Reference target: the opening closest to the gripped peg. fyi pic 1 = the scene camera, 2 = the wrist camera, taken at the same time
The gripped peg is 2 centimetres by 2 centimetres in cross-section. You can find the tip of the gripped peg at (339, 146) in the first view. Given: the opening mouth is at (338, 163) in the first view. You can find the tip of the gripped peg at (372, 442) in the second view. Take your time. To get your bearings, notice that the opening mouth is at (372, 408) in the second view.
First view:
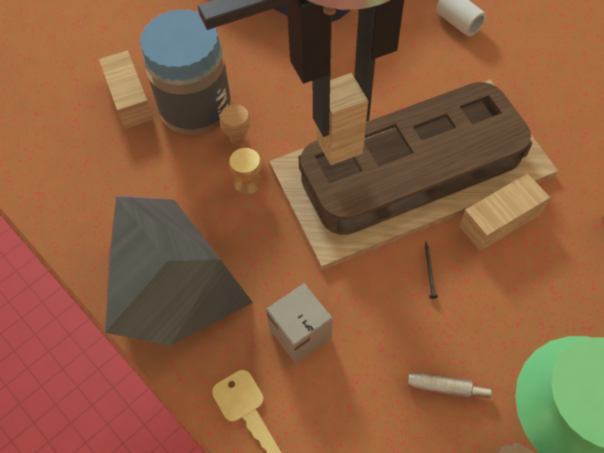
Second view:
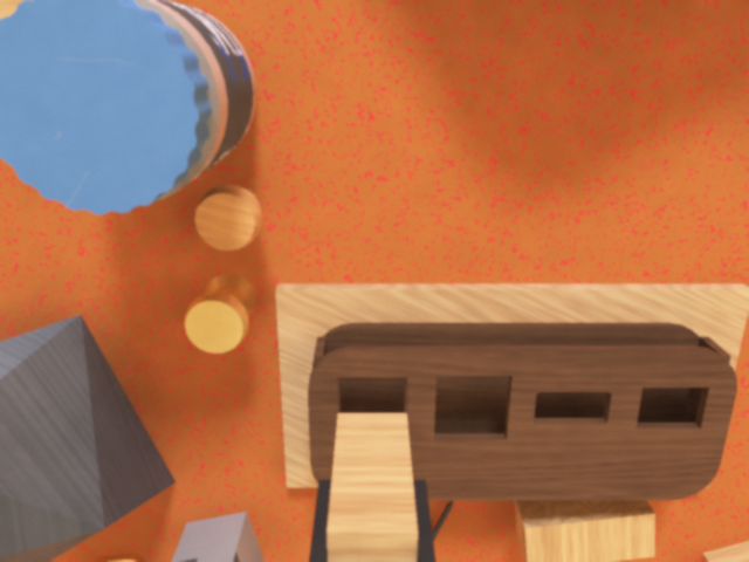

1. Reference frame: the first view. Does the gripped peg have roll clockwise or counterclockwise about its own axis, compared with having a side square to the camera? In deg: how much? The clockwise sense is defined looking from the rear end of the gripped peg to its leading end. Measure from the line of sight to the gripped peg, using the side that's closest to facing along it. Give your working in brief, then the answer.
Across its leading end, its midline runs from (323, 151) to (355, 140)
Square to the camera, that would run from (321, 145) to (356, 146)
So it's rolled about 27° counterclockwise
So: 27° counterclockwise
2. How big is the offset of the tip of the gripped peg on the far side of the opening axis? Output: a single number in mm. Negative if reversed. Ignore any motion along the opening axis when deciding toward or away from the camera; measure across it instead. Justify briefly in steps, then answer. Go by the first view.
The first view: leading end at (339, 146), opening at (338, 163)
The second view: leading end at (372, 442), opening at (372, 408)
Let g be the gap along the axis, d the offset away from the first view's camera, and s the offset to the right in the first view
s ≈ 0.1 mm
In the first view it looks 9.8 mm out along the axis: 0.56 g + 0.83 d = 9.8
In the second view it looks 9.7 mm out along the axis: 0.53 g - 0.75 d + 0.38 s = 9.7
Solving: g = 17.9 mm, d = -0.3 mm
So: -0.3
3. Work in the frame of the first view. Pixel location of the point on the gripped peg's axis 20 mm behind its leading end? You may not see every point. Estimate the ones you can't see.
(340, 124)
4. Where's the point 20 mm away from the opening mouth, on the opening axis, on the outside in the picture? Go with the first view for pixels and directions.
(339, 143)
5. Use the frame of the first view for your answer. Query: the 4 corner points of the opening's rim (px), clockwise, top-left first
(315, 155), (346, 144), (362, 170), (329, 182)
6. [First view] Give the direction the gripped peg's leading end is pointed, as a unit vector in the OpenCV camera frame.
[0.02, 0.48, 0.88]
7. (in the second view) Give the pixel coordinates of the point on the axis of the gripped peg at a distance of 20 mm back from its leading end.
(372, 487)
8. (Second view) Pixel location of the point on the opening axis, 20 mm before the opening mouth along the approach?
(372, 446)
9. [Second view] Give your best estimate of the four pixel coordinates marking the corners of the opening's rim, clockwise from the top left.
(339, 380), (405, 380), (404, 436), (340, 436)
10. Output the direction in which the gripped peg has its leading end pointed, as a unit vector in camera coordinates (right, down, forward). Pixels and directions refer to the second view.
[0.00, -0.35, 0.94]
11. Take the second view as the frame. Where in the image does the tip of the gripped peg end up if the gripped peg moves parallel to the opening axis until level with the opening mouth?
(372, 409)
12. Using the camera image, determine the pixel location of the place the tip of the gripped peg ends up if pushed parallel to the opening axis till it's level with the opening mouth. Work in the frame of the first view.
(338, 163)
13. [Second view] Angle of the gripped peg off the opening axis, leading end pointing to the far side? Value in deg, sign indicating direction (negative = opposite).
0
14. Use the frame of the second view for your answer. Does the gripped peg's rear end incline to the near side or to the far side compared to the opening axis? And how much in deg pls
0°
